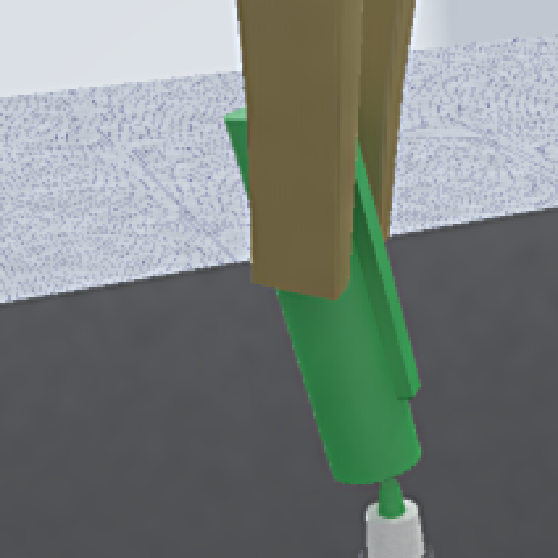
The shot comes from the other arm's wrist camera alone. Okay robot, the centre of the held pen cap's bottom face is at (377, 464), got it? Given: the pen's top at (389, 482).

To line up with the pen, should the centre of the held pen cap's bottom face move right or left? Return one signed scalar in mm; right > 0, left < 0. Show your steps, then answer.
Bottom at (377, 464), pen at (389, 482)
Gap along the axis ≈ 3.1 mm
Pushed straight on, it lands at (379, 483)
Its miss has a component of 9.6 px left
Scale that way ≈ 6.78 px/mm
Offset = 9.6 / 6.78 = 1.4 mm
So: +1.4
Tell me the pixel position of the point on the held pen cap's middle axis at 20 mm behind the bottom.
(340, 335)
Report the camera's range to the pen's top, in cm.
19.2 cm
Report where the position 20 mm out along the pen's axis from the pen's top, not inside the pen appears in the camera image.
(375, 356)
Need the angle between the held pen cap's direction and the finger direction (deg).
19°
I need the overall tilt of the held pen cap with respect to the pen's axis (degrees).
10°
